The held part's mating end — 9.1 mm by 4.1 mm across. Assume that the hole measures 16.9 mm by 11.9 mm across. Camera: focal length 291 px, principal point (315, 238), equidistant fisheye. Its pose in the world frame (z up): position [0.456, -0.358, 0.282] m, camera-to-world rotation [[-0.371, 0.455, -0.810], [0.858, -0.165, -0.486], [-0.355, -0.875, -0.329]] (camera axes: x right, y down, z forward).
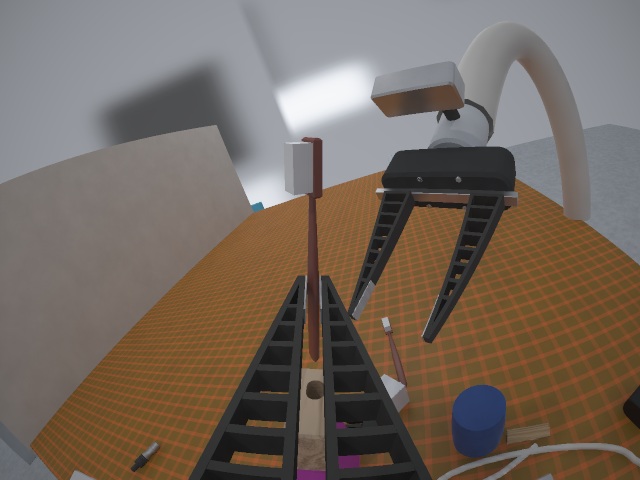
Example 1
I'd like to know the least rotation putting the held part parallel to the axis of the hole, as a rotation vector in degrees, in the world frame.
[0, -1, 1]
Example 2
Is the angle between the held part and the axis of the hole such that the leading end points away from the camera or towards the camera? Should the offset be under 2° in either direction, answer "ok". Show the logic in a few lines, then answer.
Leading end at (314, 358)
50 mm back along its center line: (313, 293)
If it were straight, that would be at (313, 291)
The difference has a component of 1.3 px towards the camera
At about 1.04 px/mm, that's 1.3 / 1.04 = 1.2 mm
Its rear end leans asin(1.2 / 50) = 1° that way, so its leading end points away from the camera
Answer: ok
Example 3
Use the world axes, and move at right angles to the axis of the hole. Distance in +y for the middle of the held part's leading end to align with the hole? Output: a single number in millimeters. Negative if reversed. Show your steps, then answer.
Move right ≈ 0.6 mm, along [-0.38, 0.86, -0.35]
Move away from the camera ≈ -4.2 mm, along [-0.92, -0.39, 0.03]
y: 0.6 × 0.86 + -4.2 × -0.39 = 2.2 mm
Answer: 2.2
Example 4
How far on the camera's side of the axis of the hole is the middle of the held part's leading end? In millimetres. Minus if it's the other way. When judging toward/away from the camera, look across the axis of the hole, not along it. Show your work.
Leading end at (314, 358), hole at (315, 389)
Gap along the axis ≈ 26.2 mm
Pushed straight in, it lands at (314, 384)
Its miss has a component of 4.8 px away from the camera
Scale that way ≈ 1.13 px/mm
Offset = 4.8 / 1.13 = 4.2 mm
Answer: -4.2
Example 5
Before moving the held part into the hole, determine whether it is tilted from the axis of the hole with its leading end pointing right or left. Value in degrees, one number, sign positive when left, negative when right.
0
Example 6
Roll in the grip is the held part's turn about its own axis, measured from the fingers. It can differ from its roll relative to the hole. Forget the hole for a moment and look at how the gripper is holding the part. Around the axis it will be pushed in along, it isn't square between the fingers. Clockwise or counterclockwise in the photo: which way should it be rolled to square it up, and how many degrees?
clockwise, 29 degrees
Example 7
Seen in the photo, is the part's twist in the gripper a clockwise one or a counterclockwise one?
It's a counterclockwise twist.
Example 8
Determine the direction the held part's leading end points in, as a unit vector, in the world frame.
[0.09, -0.34, -0.94]
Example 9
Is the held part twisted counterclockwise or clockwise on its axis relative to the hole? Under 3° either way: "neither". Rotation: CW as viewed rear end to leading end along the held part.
Counterclockwise
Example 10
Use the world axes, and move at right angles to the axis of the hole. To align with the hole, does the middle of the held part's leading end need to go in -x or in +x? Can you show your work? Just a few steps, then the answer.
Move right ≈ 0.6 mm, along [-0.38, 0.86, -0.35]
Move away from the camera ≈ -4.2 mm, along [-0.92, -0.39, 0.03]
x: 0.6 × -0.38 + -4.2 × -0.92 = 3.6 mm
Answer: +x
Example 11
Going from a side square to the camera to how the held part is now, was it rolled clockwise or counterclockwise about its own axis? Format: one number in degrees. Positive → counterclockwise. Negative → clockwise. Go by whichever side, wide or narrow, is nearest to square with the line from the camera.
29
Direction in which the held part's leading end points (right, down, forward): [0.01, 0.92, 0.40]
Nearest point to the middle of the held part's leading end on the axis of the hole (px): (315, 363)
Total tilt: 1°
